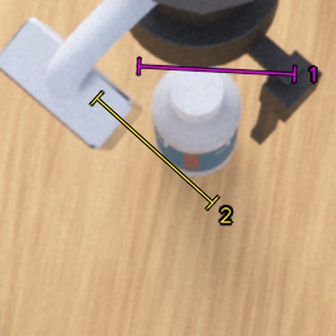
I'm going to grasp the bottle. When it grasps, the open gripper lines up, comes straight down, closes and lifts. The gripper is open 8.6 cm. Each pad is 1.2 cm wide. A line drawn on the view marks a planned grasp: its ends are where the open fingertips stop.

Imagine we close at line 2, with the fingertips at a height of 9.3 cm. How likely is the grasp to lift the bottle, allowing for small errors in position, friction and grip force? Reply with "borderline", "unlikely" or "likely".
unlikely
